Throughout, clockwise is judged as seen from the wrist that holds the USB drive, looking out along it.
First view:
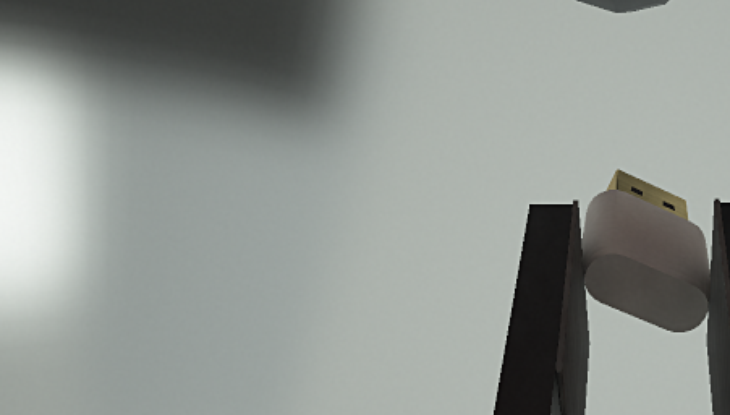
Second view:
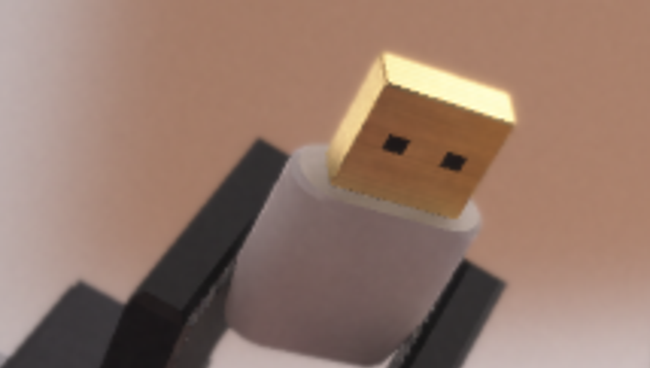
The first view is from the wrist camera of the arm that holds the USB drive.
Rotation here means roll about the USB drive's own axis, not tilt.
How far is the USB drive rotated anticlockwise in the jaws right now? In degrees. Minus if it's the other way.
-27
